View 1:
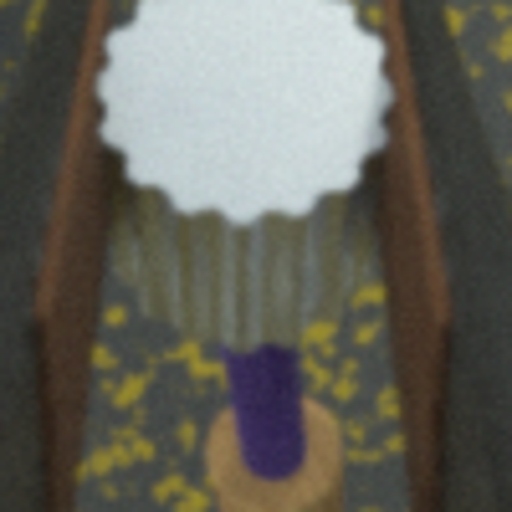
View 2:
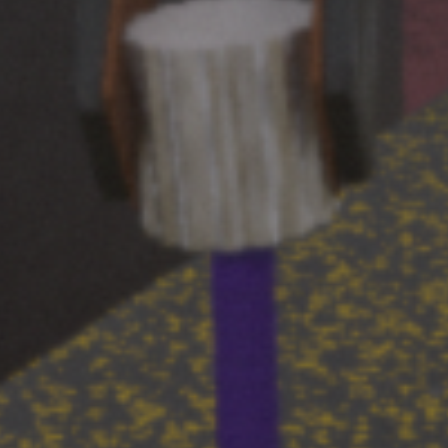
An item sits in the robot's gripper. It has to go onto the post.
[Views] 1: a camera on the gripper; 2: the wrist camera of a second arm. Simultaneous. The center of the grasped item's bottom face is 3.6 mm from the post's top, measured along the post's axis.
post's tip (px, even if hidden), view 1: (245, 255)
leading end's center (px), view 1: (243, 234)
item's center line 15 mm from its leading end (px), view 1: (244, 119)
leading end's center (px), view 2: (240, 213)
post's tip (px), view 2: (242, 252)
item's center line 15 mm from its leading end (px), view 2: (224, 56)
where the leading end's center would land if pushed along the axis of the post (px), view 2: (241, 252)
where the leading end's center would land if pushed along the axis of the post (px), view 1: (246, 255)
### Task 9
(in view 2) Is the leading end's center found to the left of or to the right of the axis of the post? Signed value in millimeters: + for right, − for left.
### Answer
0
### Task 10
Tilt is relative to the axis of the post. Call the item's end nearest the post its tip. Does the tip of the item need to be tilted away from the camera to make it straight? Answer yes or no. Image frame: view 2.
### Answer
no
